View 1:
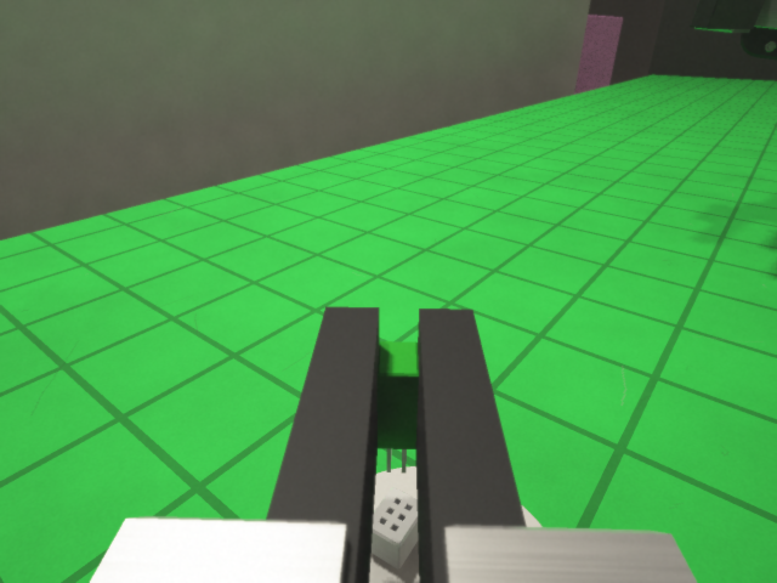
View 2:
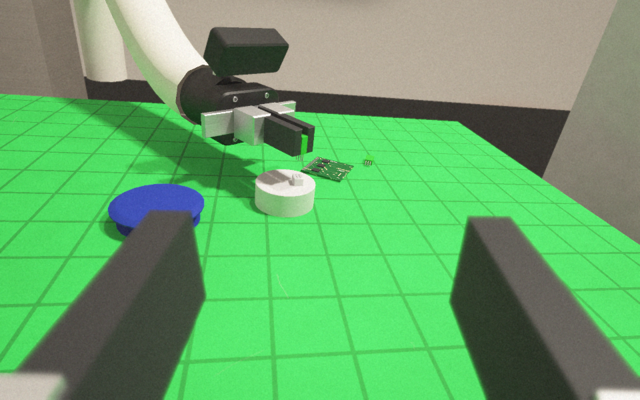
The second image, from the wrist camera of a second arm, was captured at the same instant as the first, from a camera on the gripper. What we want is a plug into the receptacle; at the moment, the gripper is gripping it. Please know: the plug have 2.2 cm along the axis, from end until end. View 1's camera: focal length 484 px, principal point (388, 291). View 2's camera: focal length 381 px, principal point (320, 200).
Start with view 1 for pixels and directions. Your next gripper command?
Twist the plug 31° clockwise, as seen from its top. Then push it straight in.
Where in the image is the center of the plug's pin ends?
(396, 459)
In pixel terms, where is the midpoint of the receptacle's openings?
(396, 513)
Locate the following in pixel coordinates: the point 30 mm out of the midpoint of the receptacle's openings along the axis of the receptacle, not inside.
(398, 389)
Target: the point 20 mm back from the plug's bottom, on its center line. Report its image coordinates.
(398, 366)
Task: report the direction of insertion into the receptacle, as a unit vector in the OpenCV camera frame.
[0.00, 0.88, 0.48]
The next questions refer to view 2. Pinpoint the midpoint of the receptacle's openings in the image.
(297, 176)
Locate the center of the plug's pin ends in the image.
(299, 160)
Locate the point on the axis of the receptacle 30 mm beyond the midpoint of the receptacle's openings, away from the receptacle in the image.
(300, 142)
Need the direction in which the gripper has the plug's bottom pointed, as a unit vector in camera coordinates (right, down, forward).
[-0.10, 0.87, 0.48]
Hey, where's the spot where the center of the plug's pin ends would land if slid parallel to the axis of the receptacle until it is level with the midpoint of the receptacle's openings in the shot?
(298, 176)
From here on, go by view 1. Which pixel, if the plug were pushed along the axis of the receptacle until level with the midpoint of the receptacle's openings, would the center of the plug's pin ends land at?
(395, 514)
